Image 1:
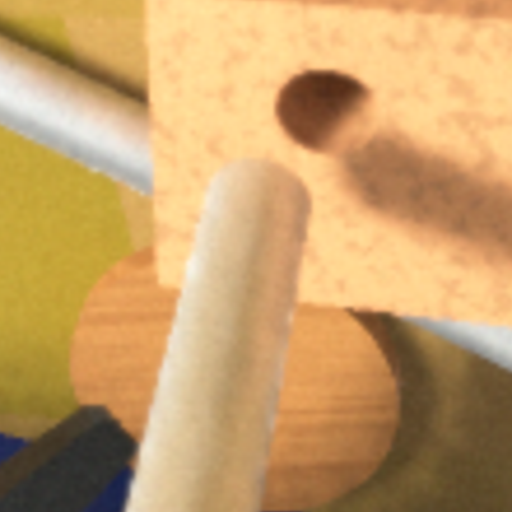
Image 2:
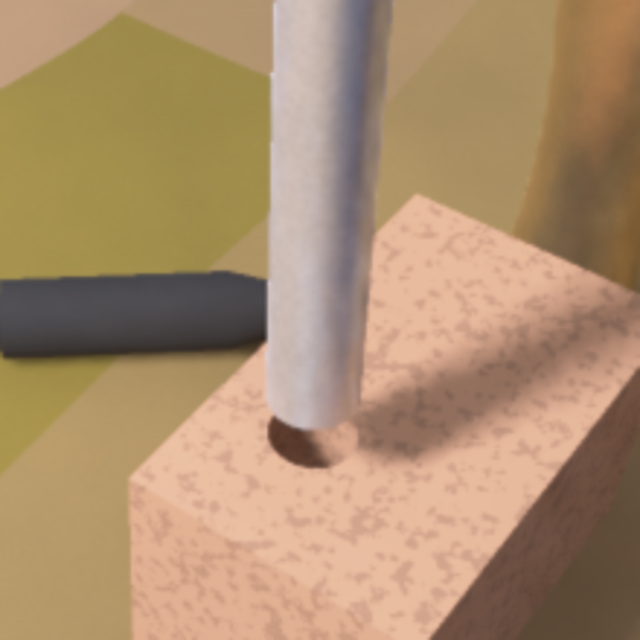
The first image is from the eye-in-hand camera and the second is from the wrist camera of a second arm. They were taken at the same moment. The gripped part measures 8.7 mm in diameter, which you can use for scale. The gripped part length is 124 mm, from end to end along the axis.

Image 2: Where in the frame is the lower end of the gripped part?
x=313, y=396
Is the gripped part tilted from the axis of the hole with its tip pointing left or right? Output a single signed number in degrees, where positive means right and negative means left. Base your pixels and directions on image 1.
-1
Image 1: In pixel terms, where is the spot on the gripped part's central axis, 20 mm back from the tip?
x=226, y=352
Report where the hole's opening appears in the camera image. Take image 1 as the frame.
x=327, y=112
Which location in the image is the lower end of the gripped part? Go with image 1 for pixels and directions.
x=259, y=201
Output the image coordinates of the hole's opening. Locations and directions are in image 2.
x=312, y=433
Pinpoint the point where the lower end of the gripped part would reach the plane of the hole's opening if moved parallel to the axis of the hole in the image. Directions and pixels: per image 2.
x=305, y=470
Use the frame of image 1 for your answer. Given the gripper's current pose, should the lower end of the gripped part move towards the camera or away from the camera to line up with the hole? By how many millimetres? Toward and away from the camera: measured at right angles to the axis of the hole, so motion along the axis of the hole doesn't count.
2.8 mm towards
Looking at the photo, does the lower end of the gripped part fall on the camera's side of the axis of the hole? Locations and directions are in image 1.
no
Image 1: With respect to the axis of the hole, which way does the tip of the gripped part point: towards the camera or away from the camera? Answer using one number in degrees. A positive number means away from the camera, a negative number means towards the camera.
4
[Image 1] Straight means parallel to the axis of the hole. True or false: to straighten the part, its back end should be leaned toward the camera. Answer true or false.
false
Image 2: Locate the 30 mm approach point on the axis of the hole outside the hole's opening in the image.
x=338, y=203
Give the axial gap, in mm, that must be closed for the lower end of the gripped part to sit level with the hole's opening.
10.8 mm
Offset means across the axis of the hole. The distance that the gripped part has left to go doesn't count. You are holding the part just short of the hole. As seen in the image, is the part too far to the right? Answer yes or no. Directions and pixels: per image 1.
No
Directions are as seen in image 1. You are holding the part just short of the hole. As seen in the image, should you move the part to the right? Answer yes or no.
Yes
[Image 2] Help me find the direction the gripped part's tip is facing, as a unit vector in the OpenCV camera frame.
[0.05, 0.72, 0.69]
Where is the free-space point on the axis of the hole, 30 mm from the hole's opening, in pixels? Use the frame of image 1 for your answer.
x=280, y=343
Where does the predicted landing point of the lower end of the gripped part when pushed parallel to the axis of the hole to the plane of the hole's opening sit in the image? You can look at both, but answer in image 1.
x=276, y=126
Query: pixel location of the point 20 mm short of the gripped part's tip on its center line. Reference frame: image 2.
x=322, y=224
